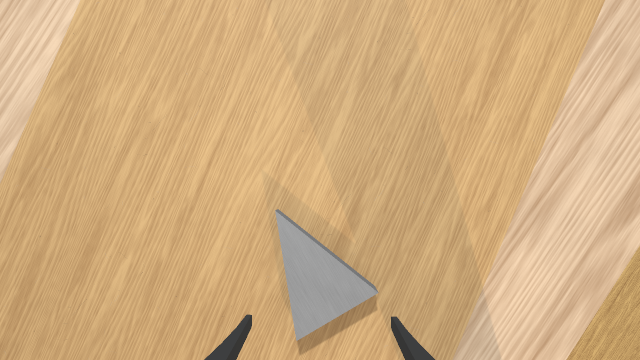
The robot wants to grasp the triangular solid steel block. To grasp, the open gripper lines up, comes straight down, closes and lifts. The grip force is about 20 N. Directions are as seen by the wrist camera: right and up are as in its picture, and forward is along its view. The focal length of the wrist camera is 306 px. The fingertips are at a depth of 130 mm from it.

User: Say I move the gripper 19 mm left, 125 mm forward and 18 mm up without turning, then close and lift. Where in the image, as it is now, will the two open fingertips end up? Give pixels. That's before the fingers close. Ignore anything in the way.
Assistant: (262, 229) and (332, 230)

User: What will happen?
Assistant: It swings in the fingers, since they grip too far from its center of mass.
